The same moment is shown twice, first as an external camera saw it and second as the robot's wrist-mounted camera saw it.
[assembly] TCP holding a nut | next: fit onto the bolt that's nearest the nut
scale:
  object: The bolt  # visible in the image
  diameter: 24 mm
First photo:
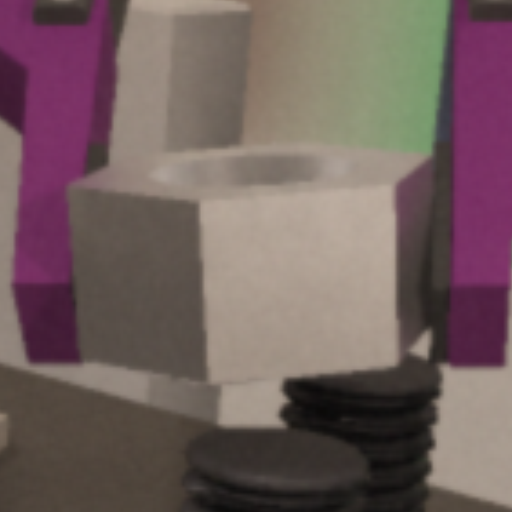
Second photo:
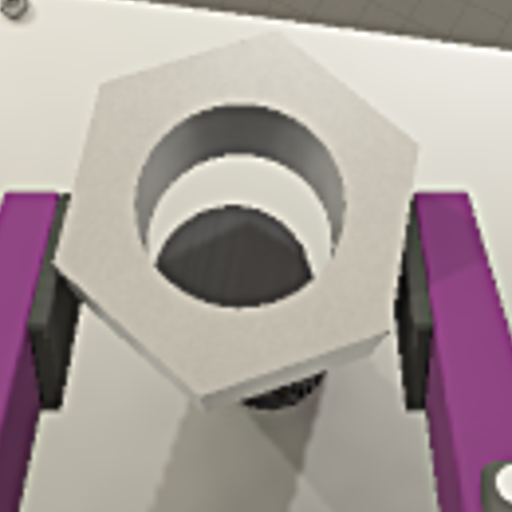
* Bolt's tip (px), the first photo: (277, 451)
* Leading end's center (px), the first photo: (260, 342)
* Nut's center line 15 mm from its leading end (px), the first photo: (255, 216)
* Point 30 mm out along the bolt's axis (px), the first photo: (300, 207)
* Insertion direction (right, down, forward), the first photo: [-0.08, 0.90, 0.42]
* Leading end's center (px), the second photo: (239, 243)
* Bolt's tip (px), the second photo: (229, 281)
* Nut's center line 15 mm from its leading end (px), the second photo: (240, 214)
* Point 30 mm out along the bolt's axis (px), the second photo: (195, 227)
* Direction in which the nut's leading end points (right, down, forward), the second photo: [-0.03, 0.33, 0.94]
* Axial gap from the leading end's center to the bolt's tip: 13.9 mm
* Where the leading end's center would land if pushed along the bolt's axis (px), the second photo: (252, 267)
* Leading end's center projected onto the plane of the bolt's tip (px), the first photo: (250, 453)

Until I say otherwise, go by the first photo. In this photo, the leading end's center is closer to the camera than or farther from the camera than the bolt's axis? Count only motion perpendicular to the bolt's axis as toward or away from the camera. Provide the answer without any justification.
Closer

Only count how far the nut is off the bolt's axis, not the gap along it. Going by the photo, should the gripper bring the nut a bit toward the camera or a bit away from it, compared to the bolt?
A bit away from the camera, 1.9 mm.

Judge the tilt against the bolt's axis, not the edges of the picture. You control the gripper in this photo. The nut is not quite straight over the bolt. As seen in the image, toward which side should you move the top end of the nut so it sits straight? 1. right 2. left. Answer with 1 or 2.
1

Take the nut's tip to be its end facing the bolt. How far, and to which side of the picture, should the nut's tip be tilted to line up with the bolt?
7° to the left

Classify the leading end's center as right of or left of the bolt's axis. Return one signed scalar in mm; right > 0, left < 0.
-3.3

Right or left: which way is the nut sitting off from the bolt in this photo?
left
